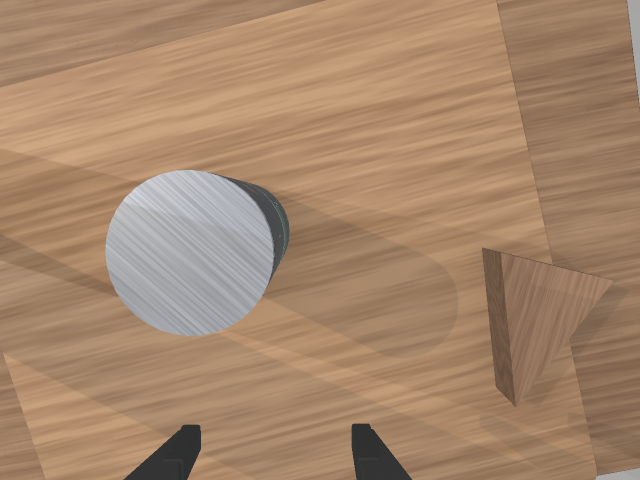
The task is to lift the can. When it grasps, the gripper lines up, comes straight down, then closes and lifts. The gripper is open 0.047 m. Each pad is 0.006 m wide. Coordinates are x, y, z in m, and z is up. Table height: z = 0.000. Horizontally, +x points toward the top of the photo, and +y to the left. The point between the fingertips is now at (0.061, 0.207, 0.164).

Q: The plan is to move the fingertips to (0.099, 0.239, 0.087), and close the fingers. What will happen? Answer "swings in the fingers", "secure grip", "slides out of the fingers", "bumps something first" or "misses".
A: bumps something first

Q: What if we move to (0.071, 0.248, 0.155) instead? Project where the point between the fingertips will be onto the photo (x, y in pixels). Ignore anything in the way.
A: (153, 393)
